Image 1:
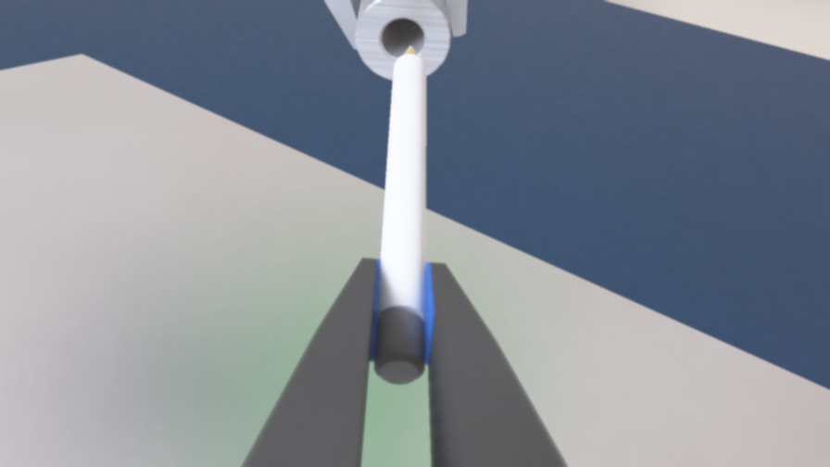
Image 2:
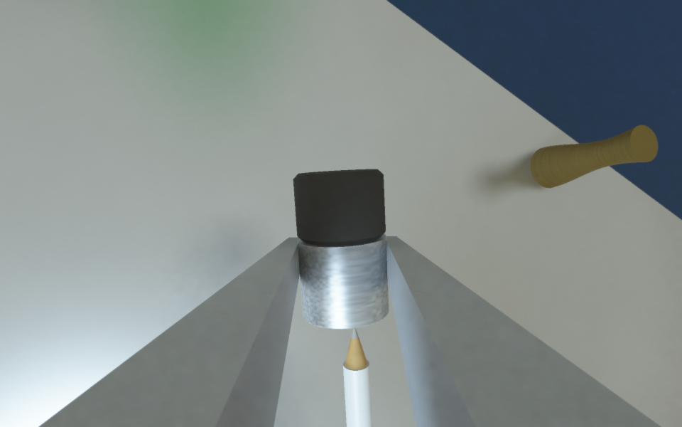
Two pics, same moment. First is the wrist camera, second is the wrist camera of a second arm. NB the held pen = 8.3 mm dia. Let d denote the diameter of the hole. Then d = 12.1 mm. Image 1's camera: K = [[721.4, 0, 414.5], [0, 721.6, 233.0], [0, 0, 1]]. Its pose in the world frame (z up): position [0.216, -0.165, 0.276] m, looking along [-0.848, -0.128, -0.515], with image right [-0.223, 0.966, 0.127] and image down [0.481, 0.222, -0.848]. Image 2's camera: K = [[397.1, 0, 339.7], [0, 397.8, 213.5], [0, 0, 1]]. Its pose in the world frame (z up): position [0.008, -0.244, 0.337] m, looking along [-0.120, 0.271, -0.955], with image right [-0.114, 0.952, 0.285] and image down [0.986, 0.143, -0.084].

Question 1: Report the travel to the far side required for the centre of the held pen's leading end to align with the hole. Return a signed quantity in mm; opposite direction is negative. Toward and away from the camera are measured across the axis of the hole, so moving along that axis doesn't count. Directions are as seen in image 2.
0.3
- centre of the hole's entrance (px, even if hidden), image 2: (345,311)
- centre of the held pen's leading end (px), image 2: (354,328)
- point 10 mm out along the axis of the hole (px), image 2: (347,342)
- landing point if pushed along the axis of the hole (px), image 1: (411,37)
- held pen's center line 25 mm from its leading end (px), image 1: (409,96)
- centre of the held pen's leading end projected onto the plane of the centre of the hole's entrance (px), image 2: (353,311)
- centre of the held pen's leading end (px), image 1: (410,47)

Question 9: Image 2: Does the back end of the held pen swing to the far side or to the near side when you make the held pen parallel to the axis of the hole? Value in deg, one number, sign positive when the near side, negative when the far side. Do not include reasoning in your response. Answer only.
0
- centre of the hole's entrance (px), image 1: (403,40)

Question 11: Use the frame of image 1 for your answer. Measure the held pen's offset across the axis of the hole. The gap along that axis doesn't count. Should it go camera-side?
No.

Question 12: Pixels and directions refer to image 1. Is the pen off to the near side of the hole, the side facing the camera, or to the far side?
near
